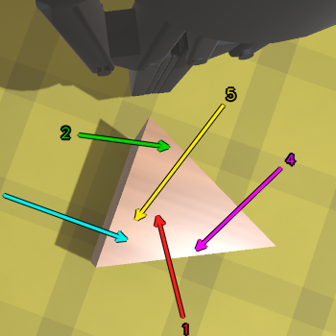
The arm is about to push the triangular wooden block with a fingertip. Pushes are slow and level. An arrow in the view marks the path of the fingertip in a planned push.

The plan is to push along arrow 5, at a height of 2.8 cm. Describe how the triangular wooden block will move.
It slides, and turns counterclockwise by about 55° (seen from above).
